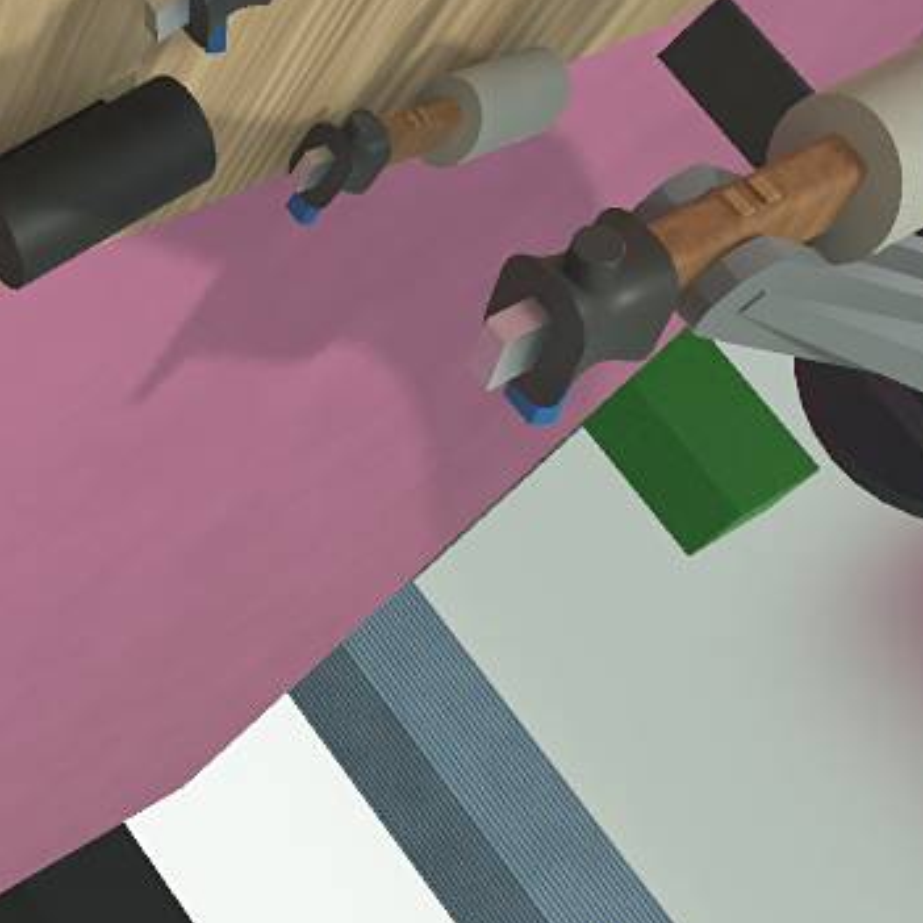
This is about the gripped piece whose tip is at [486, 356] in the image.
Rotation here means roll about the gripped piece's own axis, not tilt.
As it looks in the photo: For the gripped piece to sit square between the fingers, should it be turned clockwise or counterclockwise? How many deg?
Clockwise, 5.4 deg
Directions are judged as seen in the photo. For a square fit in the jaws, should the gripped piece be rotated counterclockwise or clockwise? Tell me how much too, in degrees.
Clockwise, 5.4 deg
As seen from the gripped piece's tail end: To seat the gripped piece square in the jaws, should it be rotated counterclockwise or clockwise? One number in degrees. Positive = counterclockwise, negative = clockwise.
5.4
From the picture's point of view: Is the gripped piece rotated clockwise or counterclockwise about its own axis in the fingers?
Counterclockwise
